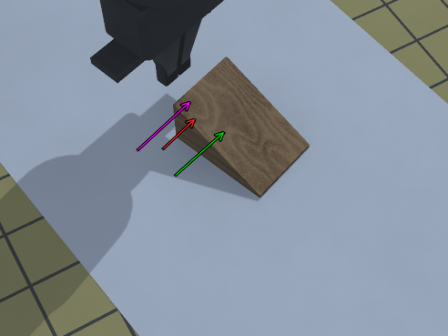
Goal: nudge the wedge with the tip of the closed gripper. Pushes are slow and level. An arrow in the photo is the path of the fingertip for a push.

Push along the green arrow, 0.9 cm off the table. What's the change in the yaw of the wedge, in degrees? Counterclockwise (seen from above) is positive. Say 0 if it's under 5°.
0
